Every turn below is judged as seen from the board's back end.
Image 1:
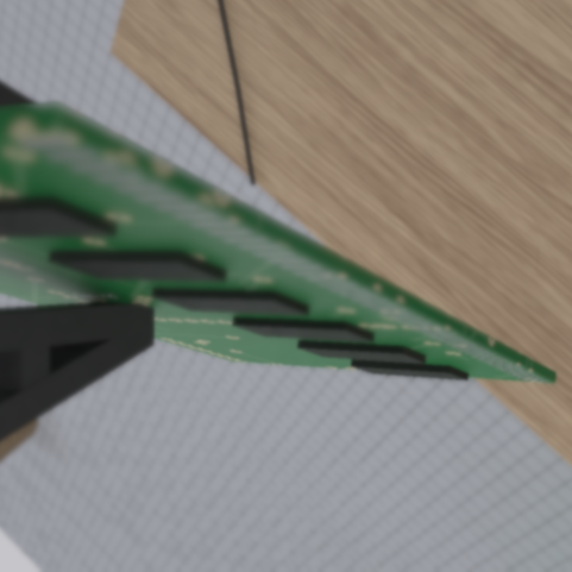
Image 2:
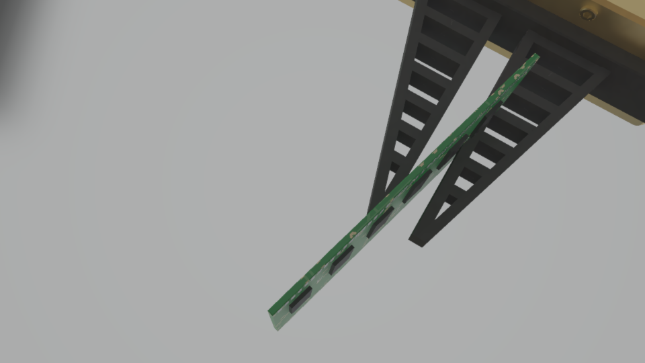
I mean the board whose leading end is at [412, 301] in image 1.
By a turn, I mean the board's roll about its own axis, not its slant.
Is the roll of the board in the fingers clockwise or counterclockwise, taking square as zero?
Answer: Counterclockwise
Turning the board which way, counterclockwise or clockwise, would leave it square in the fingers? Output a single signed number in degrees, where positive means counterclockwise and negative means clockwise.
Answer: -14.6
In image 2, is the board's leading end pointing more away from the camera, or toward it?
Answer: Toward
